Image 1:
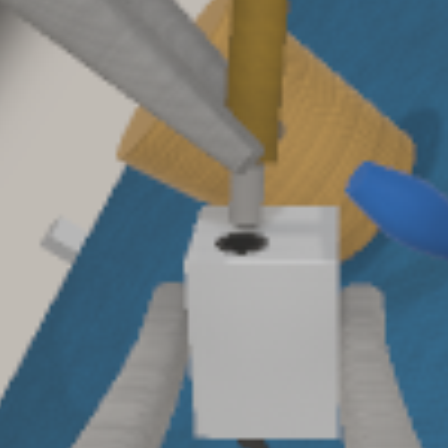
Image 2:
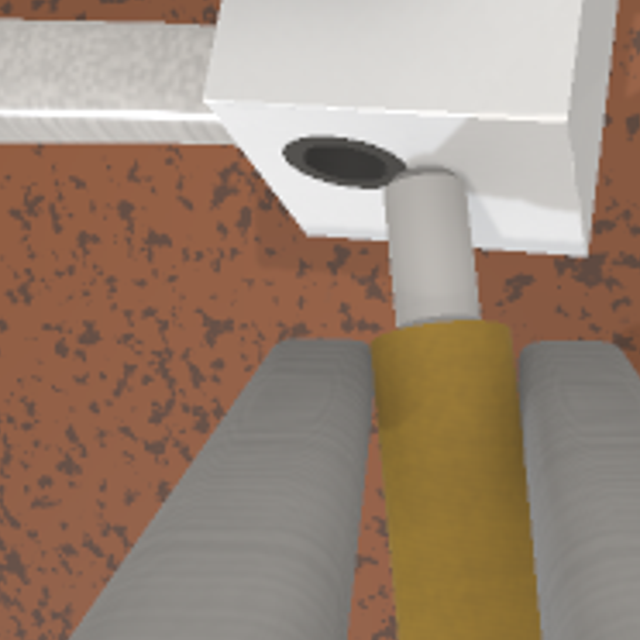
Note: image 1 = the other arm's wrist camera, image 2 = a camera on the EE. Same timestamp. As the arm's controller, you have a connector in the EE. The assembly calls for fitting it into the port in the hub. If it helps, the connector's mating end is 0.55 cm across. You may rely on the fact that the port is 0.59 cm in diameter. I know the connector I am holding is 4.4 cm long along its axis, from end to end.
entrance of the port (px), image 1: (241, 243)
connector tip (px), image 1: (244, 226)
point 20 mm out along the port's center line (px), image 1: (237, 125)
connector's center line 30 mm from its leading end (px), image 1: (257, 44)
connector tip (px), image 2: (423, 176)
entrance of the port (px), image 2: (345, 163)
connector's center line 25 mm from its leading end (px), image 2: (463, 555)
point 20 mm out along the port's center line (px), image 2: (297, 454)
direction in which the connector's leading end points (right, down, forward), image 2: [-0.10, -0.98, 0.18]
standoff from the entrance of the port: 0.6 mm
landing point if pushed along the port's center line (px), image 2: (424, 168)
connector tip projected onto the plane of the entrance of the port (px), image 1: (244, 229)

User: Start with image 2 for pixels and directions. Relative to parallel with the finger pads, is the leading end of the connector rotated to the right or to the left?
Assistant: left

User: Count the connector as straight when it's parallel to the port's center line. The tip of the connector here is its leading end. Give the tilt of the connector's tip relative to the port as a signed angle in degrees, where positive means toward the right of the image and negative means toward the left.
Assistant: -14°

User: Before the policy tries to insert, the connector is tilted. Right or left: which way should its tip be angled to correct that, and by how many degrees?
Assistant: Right, 14 degrees
